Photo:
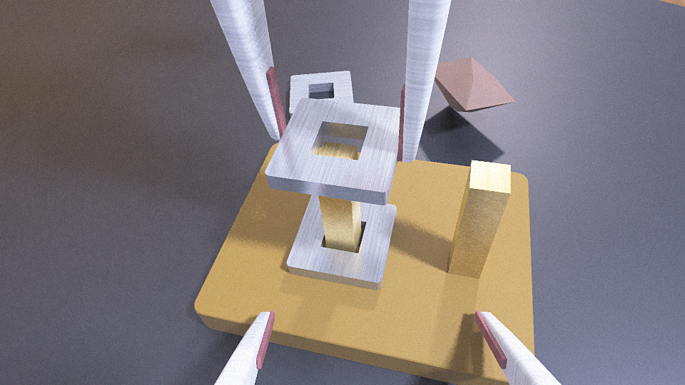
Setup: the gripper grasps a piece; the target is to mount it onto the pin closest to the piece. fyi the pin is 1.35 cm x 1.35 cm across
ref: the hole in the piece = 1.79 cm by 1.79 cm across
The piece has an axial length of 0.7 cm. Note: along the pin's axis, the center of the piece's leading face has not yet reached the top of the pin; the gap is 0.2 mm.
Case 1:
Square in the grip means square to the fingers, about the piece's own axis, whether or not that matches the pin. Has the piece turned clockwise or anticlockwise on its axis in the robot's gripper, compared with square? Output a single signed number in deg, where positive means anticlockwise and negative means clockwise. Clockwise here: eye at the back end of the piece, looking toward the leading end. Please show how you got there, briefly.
Across its leading end, its midline runs from [286, 146] to [398, 161]
Square in the fingers, that would run from [287, 144] to [397, 163]
So it's rolled about 3° anticlockwise
Answer: 3

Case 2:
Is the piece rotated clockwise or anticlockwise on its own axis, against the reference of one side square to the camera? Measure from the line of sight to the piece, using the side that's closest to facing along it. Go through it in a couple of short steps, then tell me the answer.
Across its leading end, its midline runs from [286, 146] to [398, 161]
Square to the camera, that would run from [283, 158] to [398, 148]
So it's rolled about 18° clockwise
Answer: Clockwise
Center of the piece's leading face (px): [340, 153]
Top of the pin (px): [335, 155]
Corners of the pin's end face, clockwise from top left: [323, 141], [357, 145], [349, 171], [313, 166]
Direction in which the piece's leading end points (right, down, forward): [0.06, 0.65, 0.76]
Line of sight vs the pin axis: 45°
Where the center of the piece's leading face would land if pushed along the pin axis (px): [340, 154]
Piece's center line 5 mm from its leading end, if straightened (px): [340, 144]
